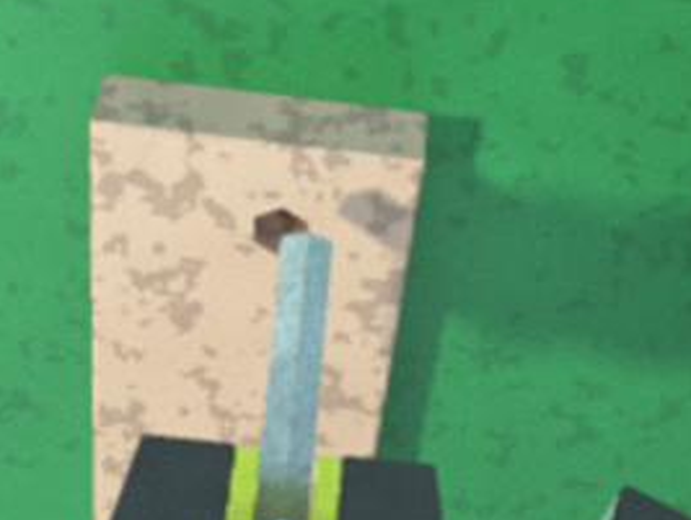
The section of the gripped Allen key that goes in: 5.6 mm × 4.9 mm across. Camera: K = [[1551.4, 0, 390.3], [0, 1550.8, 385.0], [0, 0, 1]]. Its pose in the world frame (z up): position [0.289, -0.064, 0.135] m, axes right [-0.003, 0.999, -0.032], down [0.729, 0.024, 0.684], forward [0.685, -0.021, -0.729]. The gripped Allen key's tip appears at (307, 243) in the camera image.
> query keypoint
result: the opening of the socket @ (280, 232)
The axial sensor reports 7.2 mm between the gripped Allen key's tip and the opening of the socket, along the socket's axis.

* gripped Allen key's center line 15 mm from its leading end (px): (293, 386)
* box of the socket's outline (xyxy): [252, 208, 308, 255]
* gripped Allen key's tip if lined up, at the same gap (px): (274, 276)
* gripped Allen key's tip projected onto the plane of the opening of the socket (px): (312, 198)

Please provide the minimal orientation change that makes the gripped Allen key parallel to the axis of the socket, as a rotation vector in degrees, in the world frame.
[-2, -25, 0]

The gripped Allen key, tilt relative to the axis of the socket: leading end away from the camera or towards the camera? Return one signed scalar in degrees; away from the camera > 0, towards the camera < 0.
-25

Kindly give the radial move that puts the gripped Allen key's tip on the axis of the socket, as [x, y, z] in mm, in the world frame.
[4.3, -3.4, 0.0]

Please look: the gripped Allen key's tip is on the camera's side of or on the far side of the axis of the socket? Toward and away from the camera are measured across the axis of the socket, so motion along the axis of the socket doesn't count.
camera's side

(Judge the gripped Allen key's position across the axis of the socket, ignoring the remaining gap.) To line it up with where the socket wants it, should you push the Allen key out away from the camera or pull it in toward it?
Push out

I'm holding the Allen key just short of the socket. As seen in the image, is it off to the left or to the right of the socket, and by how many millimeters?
To the right, 3 mm

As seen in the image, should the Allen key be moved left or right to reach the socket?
Left

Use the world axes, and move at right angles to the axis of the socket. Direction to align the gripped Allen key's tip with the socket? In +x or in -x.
+x

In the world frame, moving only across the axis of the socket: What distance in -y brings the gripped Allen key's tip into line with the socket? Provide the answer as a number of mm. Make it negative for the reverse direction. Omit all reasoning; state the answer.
3
